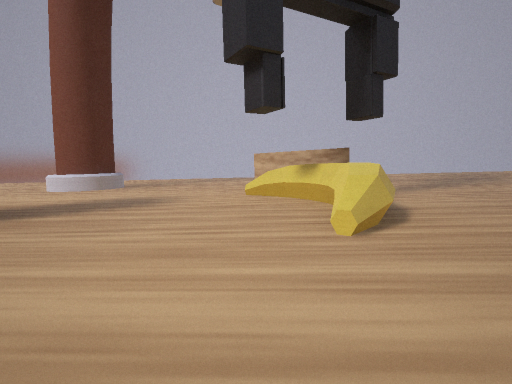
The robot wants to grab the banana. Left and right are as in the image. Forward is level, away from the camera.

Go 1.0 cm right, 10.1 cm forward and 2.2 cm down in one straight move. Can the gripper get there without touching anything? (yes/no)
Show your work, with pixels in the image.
Path of the gripper's tip: (319, 115) to (308, 153)
Height above the table: 5.8 cm to 3.6 cm
Nothing is in the way.
Answer: yes
